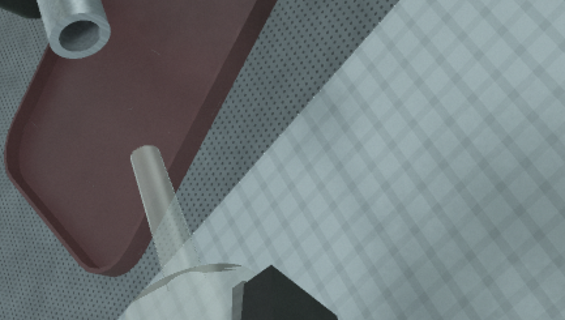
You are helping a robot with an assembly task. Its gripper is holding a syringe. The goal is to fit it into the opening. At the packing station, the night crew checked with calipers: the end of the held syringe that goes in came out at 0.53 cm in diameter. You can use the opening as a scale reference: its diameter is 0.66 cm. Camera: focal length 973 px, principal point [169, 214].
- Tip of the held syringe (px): [144, 154]
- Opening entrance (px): [80, 36]
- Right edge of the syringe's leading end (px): [159, 150]
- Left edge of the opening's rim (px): [59, 42]
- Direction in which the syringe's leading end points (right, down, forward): [-0.27, -0.80, 0.54]
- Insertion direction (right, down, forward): [-0.27, -0.80, 0.53]
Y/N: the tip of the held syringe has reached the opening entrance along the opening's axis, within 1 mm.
No
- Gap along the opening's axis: 24.0 mm
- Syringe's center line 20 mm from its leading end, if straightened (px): [184, 272]
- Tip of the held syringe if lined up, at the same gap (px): [118, 156]
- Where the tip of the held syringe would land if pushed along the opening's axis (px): [104, 35]
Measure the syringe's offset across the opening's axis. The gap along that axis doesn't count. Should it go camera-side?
Yes.
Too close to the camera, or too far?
Too far.
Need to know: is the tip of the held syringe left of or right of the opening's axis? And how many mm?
Right, 3.7 mm
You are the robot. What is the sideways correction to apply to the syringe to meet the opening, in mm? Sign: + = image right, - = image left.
-3.7 mm
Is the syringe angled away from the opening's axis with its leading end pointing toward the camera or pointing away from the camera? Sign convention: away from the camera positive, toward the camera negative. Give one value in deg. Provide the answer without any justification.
0
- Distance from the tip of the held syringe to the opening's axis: 4.0 mm
